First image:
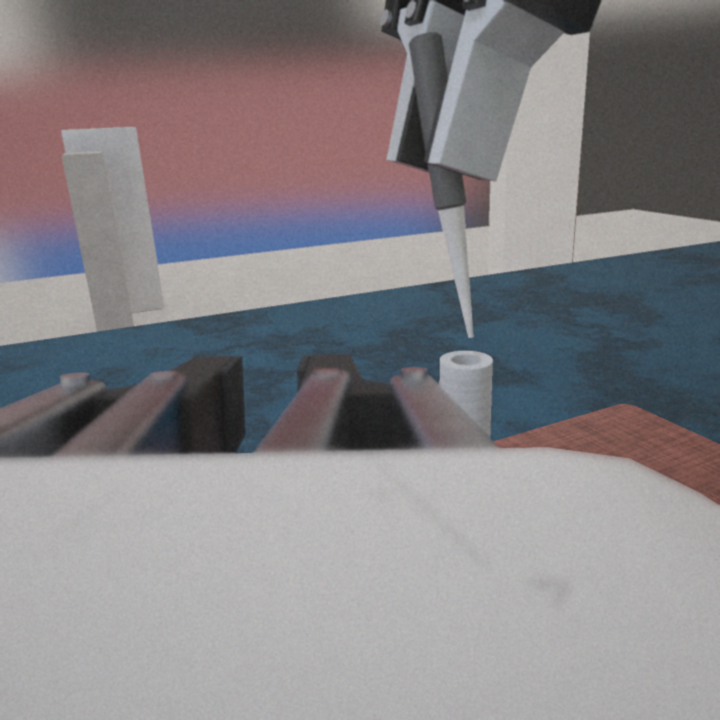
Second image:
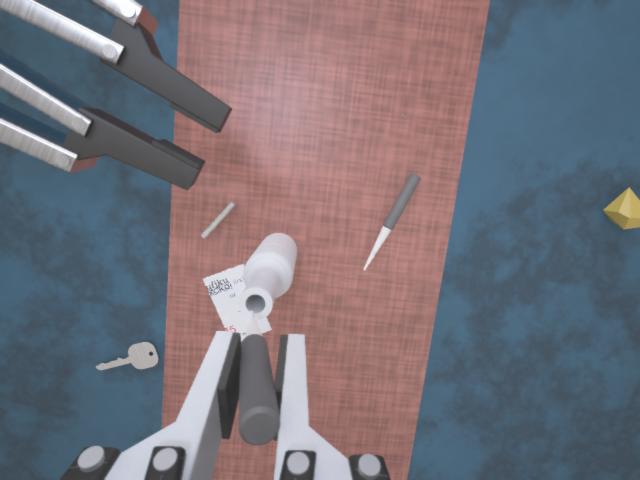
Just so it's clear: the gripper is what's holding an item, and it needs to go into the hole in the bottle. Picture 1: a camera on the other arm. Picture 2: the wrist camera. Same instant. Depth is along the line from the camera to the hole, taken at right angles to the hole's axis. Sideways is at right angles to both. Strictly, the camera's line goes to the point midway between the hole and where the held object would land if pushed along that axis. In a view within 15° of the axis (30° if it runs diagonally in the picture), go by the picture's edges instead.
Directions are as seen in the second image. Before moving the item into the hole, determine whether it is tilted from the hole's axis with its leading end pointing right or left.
left
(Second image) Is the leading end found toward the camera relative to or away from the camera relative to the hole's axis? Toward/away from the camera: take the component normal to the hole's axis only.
away
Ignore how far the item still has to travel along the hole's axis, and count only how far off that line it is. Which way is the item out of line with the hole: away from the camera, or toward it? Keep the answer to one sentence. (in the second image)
It is out of line away from the camera.
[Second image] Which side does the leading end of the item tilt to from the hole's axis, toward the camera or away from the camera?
away
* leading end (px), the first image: (470, 337)
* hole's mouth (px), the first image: (466, 359)
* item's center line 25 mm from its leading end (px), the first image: (458, 259)
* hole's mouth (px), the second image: (255, 303)
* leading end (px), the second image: (251, 312)
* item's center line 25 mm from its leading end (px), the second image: (252, 330)
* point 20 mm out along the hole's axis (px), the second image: (248, 319)
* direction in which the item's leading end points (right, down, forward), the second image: [-0.21, -0.11, 0.97]
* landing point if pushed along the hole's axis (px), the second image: (254, 306)
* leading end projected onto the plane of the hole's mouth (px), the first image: (470, 359)
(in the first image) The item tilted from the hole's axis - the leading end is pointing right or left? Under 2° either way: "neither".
right
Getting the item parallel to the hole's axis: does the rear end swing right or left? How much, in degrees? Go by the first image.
10° right
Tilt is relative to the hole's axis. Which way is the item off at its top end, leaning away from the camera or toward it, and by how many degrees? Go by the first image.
Away from the camera, 6°
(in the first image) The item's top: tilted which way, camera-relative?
Away from the camera.
